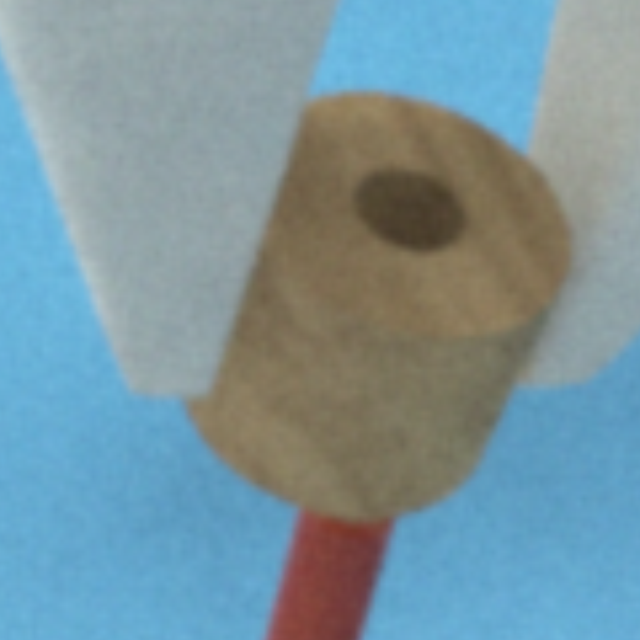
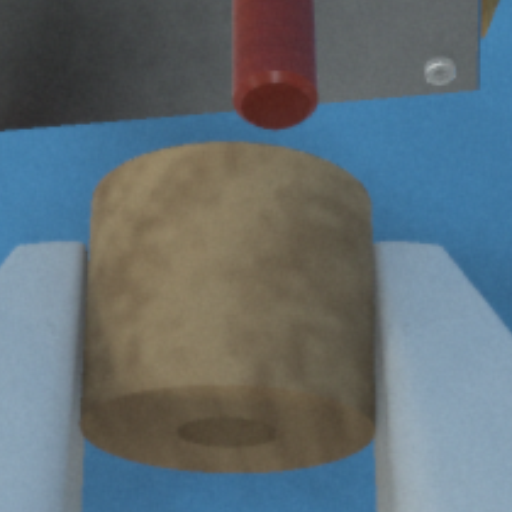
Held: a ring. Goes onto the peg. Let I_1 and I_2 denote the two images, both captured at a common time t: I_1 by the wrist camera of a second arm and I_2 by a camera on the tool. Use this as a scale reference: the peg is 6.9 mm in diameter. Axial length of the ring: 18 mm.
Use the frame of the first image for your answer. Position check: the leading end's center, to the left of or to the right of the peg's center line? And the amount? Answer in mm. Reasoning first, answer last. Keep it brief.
Leading end at [335, 396], peg at [351, 499]
Gap along the axis ≈ 9.8 mm
Pushed straight on, it lands at [306, 507]
Its miss has a component of 41.5 px to the left
Scale that way ≈ 14.35 px/mm
Offset = 41.5 / 14.35 = 2.9 mm
Answer: 2.9 mm left
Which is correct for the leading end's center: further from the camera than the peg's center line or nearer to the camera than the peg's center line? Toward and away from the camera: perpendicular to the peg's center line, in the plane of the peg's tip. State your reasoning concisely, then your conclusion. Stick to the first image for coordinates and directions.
The first image: leading end at [335, 396], peg at [351, 499]
The second image: leading end at [231, 206], peg at [275, 106]
Let g be the gap along the axis, d the offset away from the first image's camera, and s the offset to the right in the first image
s ≈ -2.9 mm
In the first image it looks 6.5 mm out along the axis: 0.8 g + 0.6 d + 0.01 s = 6.5
In the second image it looks 7.5 mm out along the axis: 0.74 g - 0.59 d + 0.34 s = 7.5
Solving: g = 9.8 mm, d = -2.1 mm
Answer: Nearer
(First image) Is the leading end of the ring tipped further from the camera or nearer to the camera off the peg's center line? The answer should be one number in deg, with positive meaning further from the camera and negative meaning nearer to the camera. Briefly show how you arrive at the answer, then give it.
If it were straight, the ring would be seen about 55° from end-on
It's seen about 44° from end-on
Its rear end leans 55 - 44 = 11° nearer to the camera, so its leading end points further from the camera
Answer: 11
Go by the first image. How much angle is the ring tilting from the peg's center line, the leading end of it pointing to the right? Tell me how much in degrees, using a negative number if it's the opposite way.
-5
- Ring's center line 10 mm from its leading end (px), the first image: [374, 297]
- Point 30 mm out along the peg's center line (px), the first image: [449, 141]
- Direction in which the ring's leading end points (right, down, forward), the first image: [-0.36, 0.66, 0.66]
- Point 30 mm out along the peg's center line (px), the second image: [283, 428]
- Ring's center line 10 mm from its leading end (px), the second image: [229, 326]
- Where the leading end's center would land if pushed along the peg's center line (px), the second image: [231, 111]
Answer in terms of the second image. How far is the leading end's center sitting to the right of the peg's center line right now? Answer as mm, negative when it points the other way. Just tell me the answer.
-3.6
